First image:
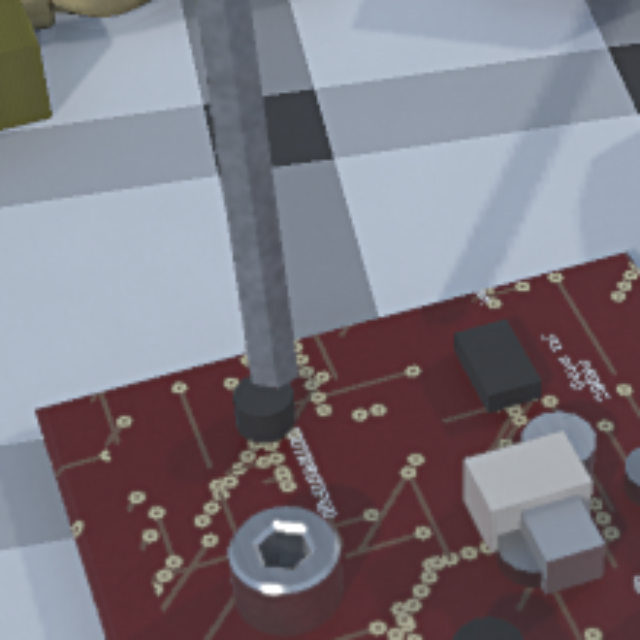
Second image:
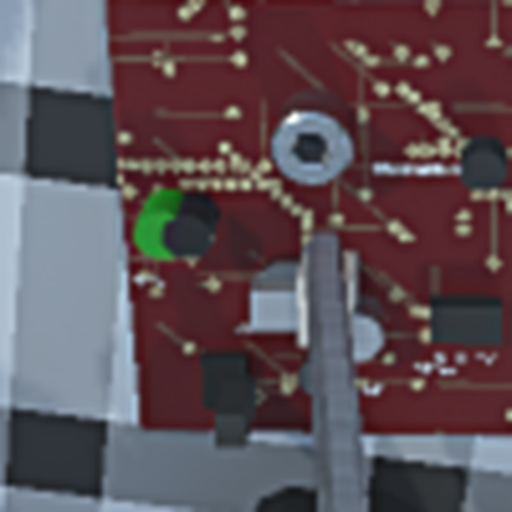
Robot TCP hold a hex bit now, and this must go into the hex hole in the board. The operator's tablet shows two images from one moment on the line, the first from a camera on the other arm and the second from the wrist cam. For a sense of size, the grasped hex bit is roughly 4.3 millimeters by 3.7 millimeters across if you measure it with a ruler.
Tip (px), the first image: (274, 374)
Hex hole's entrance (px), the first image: (283, 545)
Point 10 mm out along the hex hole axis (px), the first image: (276, 466)
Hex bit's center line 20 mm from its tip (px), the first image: (244, 157)
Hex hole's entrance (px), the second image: (310, 151)
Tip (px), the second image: (323, 246)
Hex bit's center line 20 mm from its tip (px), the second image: (332, 369)
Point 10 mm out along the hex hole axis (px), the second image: (298, 199)
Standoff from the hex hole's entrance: 17 mm
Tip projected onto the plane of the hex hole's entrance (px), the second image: (340, 162)
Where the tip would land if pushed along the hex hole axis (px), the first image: (287, 511)
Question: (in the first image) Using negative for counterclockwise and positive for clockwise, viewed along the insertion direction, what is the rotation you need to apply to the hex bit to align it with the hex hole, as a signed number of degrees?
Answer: -9°
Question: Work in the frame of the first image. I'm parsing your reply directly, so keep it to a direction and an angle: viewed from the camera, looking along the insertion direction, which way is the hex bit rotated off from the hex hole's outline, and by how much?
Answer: clockwise 9°
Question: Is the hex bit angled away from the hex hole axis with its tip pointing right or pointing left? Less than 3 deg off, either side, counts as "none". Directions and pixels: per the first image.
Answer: none
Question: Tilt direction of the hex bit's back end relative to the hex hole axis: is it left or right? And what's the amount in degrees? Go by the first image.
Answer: 2 deg left
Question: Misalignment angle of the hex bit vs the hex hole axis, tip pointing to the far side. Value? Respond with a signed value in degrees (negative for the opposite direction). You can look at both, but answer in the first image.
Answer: -9
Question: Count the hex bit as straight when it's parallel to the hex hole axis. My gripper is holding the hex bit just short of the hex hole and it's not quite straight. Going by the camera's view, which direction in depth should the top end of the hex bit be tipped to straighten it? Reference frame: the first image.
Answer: Toward the camera
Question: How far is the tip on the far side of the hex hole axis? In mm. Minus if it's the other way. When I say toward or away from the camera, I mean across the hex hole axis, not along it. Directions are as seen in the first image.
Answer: 4
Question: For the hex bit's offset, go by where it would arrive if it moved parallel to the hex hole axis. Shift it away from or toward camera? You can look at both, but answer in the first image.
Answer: Toward
